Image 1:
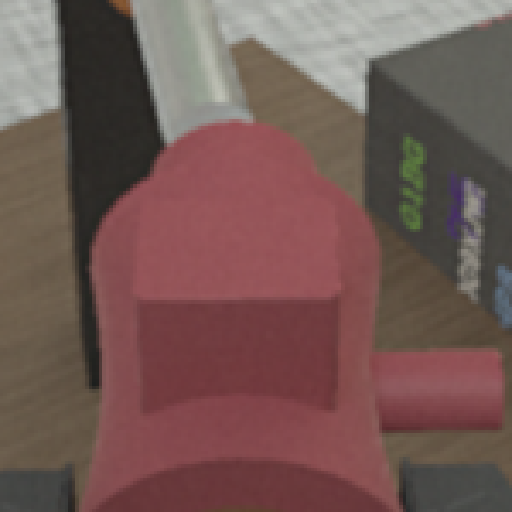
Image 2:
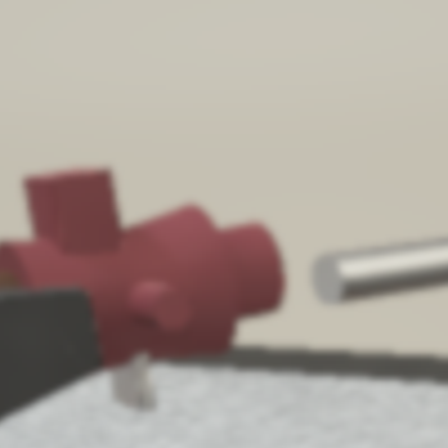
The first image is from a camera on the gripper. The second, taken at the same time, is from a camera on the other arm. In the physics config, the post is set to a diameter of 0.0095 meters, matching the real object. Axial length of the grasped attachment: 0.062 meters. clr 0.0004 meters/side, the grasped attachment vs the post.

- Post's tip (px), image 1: x=211, y=140
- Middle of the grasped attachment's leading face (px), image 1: x=235, y=184
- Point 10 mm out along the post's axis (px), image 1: x=227, y=194
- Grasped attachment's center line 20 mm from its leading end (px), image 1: x=237, y=332
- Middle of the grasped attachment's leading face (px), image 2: x=264, y=267
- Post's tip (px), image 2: x=326, y=279
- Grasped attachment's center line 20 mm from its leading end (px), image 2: x=161, y=289
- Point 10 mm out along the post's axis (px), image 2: x=282, y=286
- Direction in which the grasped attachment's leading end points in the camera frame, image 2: [0.87, -0.25, 0.43]
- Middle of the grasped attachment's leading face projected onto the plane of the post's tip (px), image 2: x=326, y=259
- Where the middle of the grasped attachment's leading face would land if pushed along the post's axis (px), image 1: x=212, y=109
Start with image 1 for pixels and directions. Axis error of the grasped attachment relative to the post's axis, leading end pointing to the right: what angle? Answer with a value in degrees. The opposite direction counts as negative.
10
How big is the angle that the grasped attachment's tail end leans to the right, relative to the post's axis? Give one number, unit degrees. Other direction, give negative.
-10
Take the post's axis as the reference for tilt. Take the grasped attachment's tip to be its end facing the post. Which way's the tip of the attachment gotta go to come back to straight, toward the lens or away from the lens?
Away
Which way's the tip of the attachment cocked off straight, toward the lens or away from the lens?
Toward
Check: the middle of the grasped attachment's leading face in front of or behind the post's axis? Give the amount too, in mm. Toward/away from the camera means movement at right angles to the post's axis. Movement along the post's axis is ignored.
In front, 3.6 mm
